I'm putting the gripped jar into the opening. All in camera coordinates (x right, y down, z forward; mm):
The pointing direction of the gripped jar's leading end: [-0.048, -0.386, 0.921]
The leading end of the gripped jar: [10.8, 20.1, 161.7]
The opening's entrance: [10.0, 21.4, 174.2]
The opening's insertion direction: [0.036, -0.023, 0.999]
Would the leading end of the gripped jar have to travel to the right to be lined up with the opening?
No
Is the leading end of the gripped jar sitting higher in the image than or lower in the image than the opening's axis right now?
Higher
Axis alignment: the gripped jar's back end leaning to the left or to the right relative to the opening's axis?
Right
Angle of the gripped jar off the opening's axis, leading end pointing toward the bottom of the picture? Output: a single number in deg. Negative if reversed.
-21
